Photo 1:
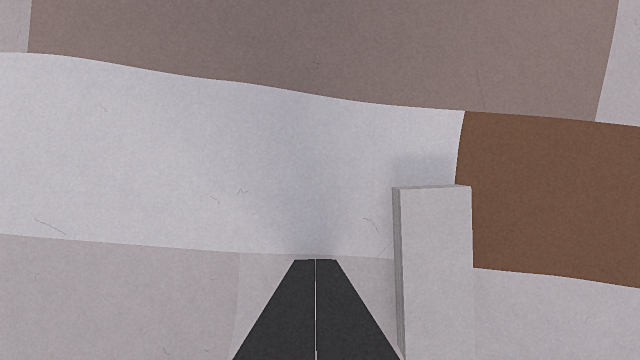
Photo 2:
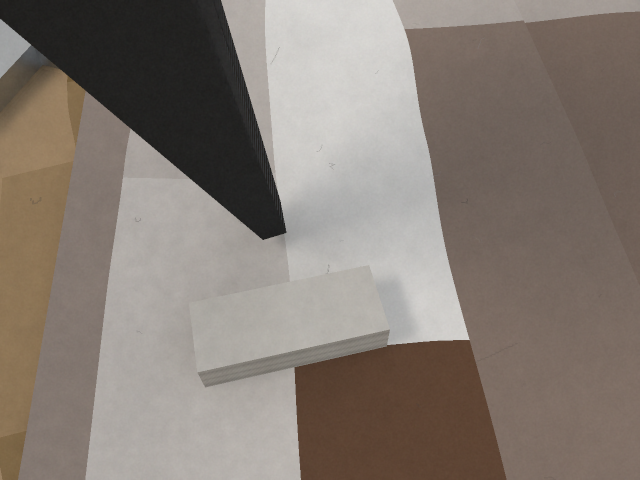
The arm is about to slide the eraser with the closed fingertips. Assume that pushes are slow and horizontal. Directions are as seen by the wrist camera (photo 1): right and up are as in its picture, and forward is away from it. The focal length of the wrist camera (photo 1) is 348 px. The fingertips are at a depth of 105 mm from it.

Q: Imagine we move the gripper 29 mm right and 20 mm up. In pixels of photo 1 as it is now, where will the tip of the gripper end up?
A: (411, 202)

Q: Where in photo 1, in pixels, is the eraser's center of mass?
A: (431, 270)

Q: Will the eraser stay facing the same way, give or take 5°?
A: No

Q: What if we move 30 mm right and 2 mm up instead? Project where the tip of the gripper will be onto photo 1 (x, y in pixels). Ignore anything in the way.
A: (413, 259)

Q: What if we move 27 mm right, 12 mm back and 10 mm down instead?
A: (414, 314)
